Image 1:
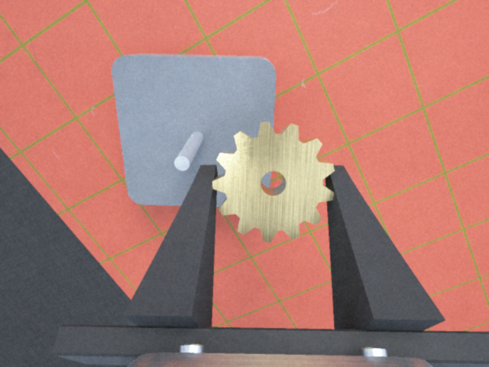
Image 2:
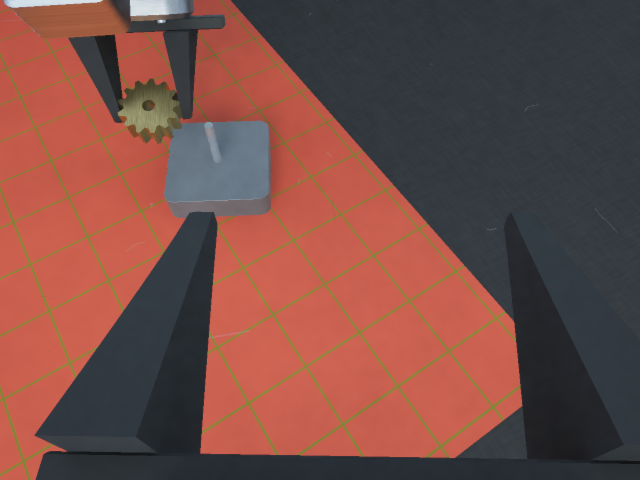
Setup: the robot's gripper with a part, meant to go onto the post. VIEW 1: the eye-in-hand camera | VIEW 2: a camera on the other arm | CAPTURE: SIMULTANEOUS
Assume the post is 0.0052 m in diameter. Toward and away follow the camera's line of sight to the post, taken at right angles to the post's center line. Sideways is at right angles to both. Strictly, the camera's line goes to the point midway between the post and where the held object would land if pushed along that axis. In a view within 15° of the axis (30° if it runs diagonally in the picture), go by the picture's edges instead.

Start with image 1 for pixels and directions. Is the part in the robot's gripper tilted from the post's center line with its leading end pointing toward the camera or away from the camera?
Away
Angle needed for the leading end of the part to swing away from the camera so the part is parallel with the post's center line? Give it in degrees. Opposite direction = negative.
-14
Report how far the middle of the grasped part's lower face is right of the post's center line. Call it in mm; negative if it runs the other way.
29.9
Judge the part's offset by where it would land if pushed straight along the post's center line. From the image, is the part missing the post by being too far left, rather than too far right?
No
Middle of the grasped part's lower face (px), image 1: x=271, y=177
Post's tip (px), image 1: x=182, y=163
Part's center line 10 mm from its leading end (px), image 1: x=272, y=181
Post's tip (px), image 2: x=208, y=125
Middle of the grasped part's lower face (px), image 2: x=155, y=117
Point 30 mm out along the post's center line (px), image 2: x=198, y=87
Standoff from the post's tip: 6.7 mm
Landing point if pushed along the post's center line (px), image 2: x=158, y=125
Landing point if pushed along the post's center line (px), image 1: x=270, y=169
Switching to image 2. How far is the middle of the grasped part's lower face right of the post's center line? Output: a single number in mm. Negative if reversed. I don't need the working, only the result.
-28.4
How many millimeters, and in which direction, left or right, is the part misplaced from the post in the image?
28.4 mm, left
